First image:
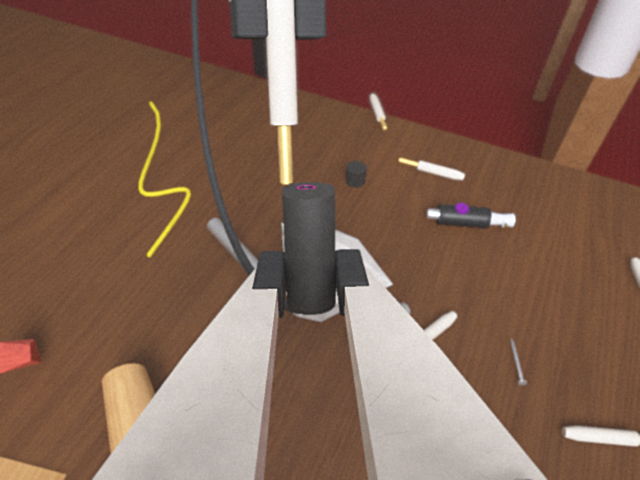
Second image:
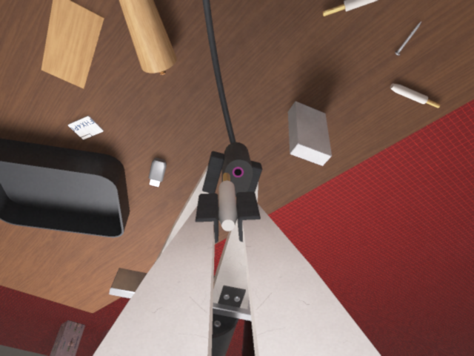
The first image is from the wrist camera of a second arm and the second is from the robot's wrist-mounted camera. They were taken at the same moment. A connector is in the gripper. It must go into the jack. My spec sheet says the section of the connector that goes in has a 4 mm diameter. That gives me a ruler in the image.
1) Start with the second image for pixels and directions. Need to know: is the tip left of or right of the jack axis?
left
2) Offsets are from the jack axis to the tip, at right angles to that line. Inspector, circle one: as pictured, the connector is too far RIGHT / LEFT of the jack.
Left
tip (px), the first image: (286, 183)
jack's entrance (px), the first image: (306, 187)
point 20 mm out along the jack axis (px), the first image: (304, 121)
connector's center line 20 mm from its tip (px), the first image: (283, 116)
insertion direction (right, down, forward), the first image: [0.01, 0.94, 0.34]
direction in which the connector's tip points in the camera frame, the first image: [0.01, 0.94, 0.34]
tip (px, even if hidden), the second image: (226, 175)
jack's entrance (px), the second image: (238, 172)
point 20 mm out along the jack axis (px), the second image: (239, 185)
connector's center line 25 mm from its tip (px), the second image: (227, 193)
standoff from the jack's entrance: 1.9 mm
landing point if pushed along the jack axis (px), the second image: (226, 174)
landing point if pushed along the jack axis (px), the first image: (286, 189)
